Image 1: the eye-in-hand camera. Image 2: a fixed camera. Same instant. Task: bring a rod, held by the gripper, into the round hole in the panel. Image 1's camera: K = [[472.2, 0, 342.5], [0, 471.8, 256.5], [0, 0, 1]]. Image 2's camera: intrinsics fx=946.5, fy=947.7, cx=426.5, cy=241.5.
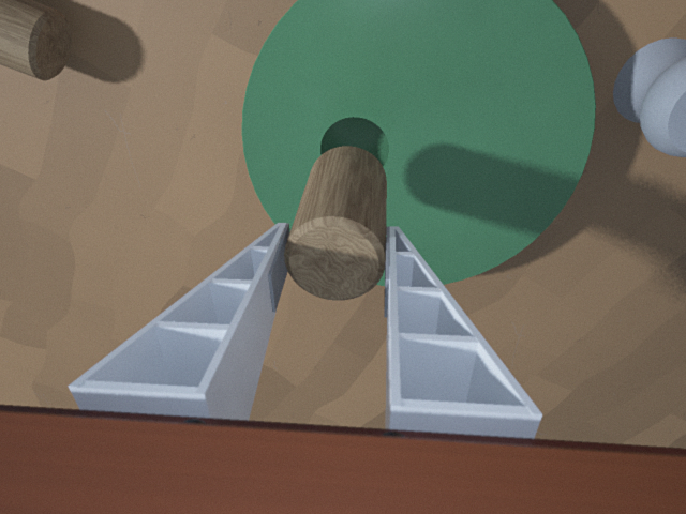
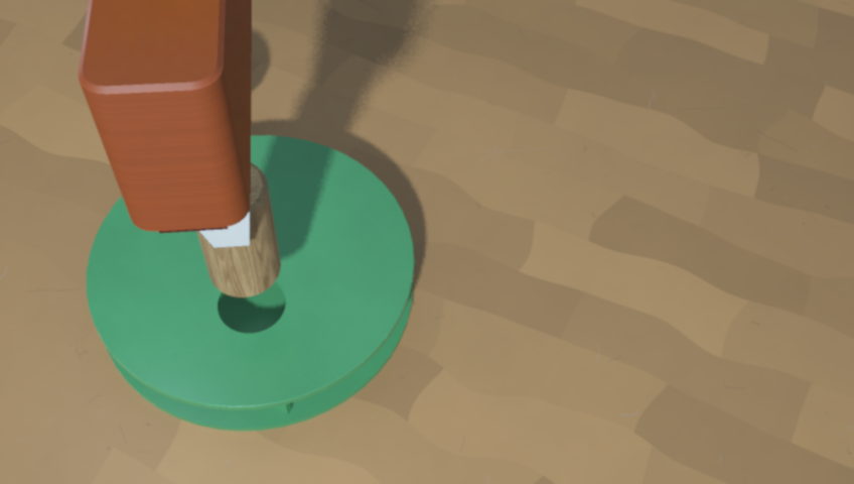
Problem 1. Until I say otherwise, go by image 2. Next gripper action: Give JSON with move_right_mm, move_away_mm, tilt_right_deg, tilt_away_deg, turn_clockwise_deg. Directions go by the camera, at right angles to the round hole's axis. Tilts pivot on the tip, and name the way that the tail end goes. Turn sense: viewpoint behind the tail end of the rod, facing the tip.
{"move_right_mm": -0.7, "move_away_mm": 0.8, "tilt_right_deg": 0, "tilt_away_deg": 0, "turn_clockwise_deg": 0}
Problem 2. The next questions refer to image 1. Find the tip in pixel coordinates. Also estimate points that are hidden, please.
(348, 181)
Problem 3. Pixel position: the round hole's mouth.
(354, 151)
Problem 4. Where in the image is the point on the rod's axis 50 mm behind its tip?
(336, 247)
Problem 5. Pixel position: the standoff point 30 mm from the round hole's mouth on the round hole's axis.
(350, 178)
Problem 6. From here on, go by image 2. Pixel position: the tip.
(245, 269)
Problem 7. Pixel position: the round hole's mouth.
(251, 303)
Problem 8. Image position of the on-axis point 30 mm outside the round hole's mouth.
(243, 268)
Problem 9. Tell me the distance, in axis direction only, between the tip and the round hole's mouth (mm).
30.5 mm
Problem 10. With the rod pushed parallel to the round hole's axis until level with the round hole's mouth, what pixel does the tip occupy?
(253, 304)
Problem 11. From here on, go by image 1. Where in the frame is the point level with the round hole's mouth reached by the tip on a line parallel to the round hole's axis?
(353, 152)
